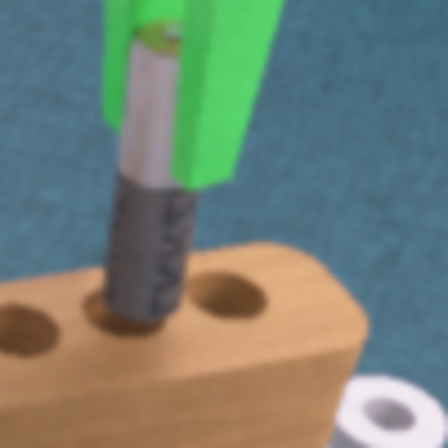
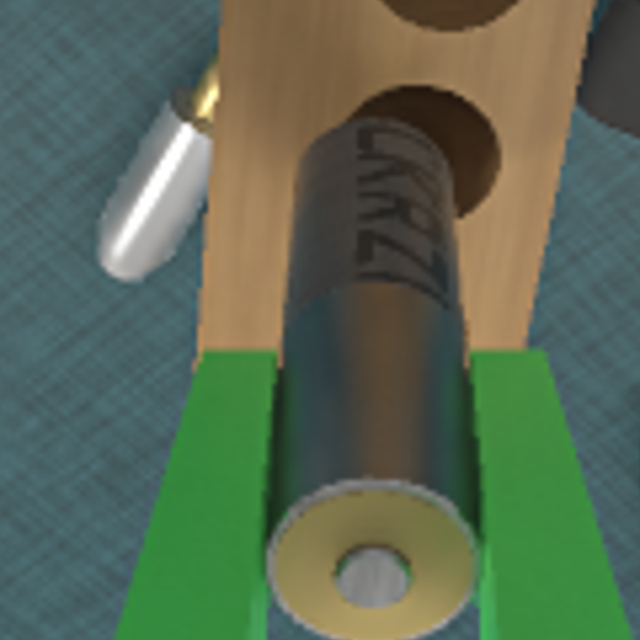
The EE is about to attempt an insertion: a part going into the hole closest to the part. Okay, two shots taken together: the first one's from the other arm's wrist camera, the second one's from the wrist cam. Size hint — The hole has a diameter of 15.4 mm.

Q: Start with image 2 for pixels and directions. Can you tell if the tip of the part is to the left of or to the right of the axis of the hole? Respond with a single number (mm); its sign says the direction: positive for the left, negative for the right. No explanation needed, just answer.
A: 3.8

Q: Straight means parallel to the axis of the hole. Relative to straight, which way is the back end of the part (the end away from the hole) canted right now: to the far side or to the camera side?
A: Camera side

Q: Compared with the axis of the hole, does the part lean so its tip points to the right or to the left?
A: Left

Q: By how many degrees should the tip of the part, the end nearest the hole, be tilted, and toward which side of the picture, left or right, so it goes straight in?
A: 3.5° to the right

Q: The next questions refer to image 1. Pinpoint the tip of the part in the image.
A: [140, 299]

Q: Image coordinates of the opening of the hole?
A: [124, 312]

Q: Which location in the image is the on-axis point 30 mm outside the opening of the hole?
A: [155, 170]

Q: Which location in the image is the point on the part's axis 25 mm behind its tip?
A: [158, 175]

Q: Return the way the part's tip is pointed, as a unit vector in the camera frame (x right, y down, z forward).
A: [-0.02, 0.79, 0.61]

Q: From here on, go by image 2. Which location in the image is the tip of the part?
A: [373, 187]

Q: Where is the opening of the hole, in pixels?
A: [418, 158]

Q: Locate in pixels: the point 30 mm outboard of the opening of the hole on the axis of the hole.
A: [402, 353]

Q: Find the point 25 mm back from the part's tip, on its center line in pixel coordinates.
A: [373, 346]

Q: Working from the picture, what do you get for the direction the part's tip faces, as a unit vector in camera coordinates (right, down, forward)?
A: [0.00, -0.51, 0.86]

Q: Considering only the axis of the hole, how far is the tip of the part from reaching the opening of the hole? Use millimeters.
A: 5.6 mm

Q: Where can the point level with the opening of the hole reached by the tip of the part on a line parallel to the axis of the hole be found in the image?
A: [377, 155]

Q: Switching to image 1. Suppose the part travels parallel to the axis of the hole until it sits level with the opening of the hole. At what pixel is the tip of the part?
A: [135, 324]

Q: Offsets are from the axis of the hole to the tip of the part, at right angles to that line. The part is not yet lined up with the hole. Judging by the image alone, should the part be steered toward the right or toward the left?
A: Toward the left

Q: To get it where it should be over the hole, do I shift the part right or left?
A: left

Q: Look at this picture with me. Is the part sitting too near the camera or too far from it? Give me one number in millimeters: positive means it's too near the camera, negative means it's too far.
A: +3.0 mm

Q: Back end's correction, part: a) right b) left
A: a

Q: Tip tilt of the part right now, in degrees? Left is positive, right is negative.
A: -3.8°
